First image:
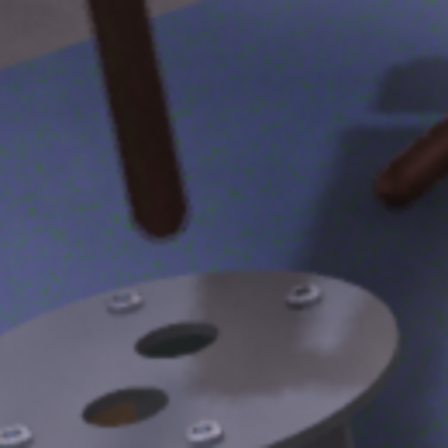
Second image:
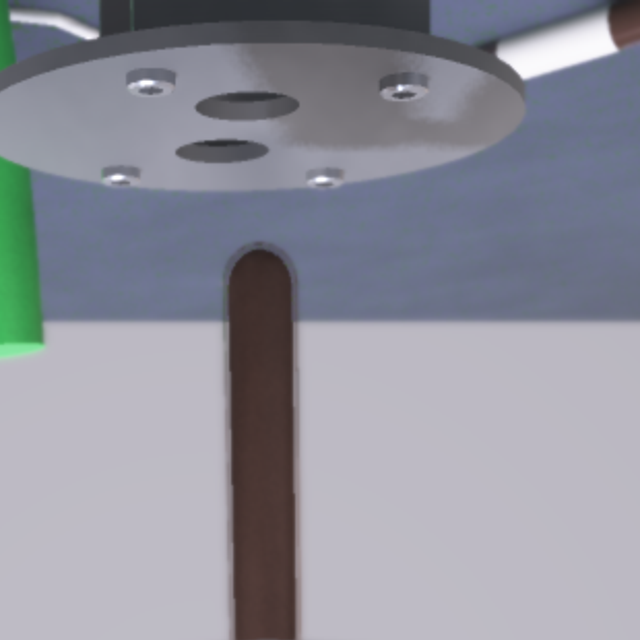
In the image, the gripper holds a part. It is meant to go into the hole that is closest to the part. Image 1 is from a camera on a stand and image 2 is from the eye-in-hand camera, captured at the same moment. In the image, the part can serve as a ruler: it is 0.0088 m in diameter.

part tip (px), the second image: (259, 242)
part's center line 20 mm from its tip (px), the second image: (262, 418)
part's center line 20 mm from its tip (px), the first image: (138, 109)
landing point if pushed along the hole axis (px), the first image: (185, 337)
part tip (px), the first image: (165, 240)
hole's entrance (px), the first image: (176, 340)
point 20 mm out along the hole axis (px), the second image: (250, 286)
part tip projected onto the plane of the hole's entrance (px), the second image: (257, 104)
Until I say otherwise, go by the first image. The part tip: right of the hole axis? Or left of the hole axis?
right
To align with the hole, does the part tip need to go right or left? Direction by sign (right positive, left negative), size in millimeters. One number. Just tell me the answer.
-1.3
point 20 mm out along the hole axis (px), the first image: (150, 211)
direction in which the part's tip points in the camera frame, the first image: [0.14, 0.93, 0.34]
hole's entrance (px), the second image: (247, 106)
